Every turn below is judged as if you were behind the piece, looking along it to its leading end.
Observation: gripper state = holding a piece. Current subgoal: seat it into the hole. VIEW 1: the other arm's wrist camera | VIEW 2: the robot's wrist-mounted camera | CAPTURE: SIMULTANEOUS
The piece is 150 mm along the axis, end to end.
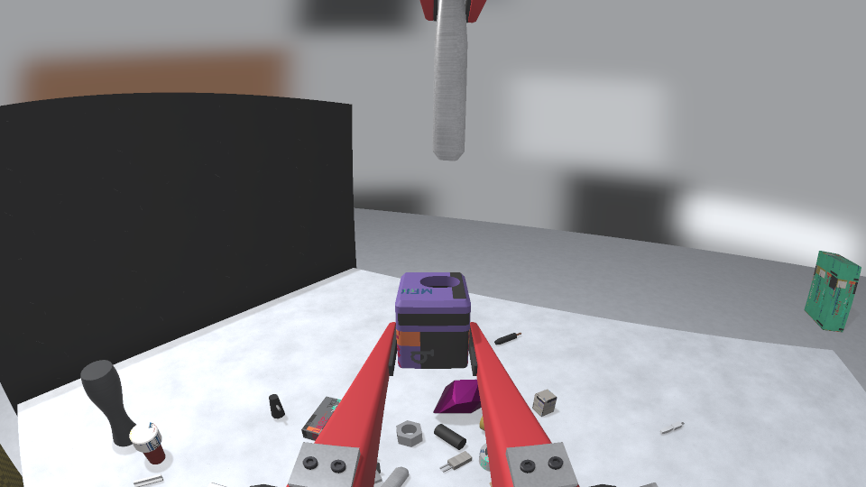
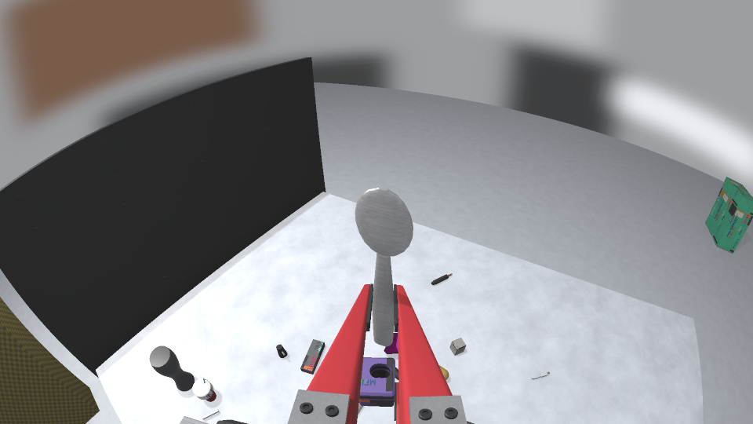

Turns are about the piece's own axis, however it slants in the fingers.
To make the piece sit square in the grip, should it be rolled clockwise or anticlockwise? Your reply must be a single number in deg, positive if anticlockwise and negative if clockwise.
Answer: 19.6
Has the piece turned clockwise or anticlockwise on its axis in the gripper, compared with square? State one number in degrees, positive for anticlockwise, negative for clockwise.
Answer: -19.6
